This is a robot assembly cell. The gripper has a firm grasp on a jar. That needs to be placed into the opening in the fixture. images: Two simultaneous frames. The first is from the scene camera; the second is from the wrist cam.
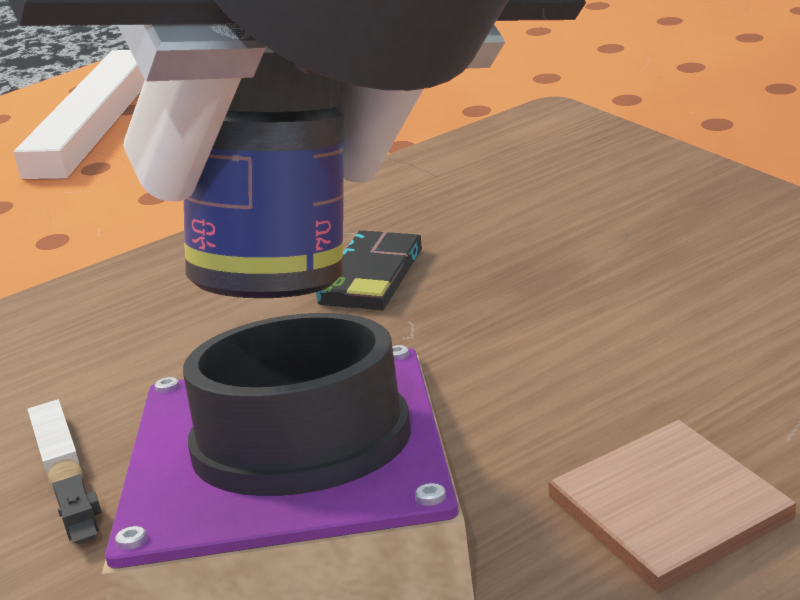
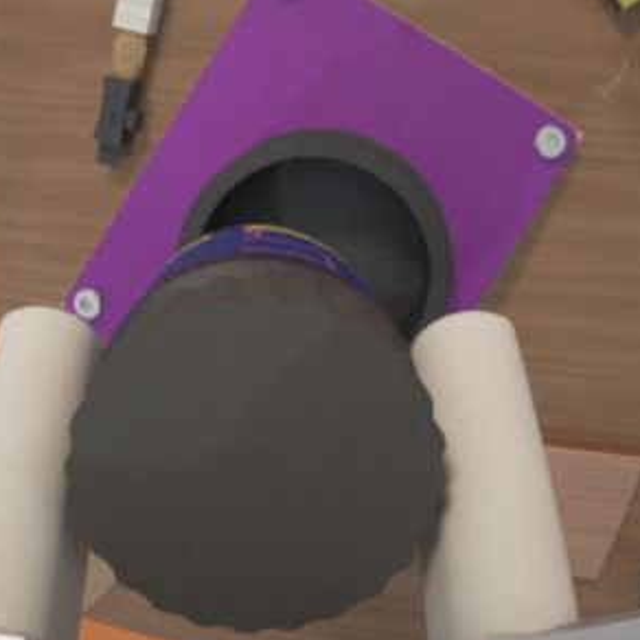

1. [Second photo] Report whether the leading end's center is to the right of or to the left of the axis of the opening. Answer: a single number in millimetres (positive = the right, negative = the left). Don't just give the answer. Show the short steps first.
Leading end at (256, 336), opening at (310, 276)
Gap along the axis ≈ 20.9 mm
Pushed straight in, it lands at (274, 309)
Its miss has a component of 35.9 px to the left
Scale that way ≈ 5.57 px/mm
Offset = 35.9 / 5.57 = 6.4 mm
So: -6.4
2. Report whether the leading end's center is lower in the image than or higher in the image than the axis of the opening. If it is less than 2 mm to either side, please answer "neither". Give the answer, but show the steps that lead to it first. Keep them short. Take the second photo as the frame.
Leading end at (256, 336), opening at (310, 276)
Gap along the axis ≈ 20.9 mm
Pushed straight in, it lands at (274, 309)
Its miss has a component of 34.1 px toward the bottom of the picture
Scale that way ≈ 5.47 px/mm
Offset = 34.1 / 5.47 = 6.2 mm
So: Lower
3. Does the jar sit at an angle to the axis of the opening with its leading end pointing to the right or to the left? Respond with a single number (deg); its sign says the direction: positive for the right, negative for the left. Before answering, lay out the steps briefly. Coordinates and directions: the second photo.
Leading end at (256, 336)
50 mm back along its center line: (255, 474)
If it were straight, that would be at (169, 461)
The difference has a component of 85.5 px to the right
At about 11.1 px/mm, that's 85.5 / 11.1 = 7.7 mm
Its rear end leans asin(7.7 / 50) = 9° that way, so its leading end points to the left
So: -9
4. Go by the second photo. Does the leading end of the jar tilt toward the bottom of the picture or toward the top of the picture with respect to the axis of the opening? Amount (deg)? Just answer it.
Up, 1 degree
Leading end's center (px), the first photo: (264, 280)
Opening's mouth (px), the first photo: (287, 350)
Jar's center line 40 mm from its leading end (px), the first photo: (262, 102)
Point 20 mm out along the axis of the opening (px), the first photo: (274, 271)
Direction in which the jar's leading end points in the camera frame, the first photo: [-0.02, 0.97, 0.26]
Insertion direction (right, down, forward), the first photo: [0.12, 0.94, 0.33]
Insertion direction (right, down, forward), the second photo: [0.16, 0.03, 0.99]
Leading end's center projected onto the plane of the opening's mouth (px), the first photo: (278, 365)
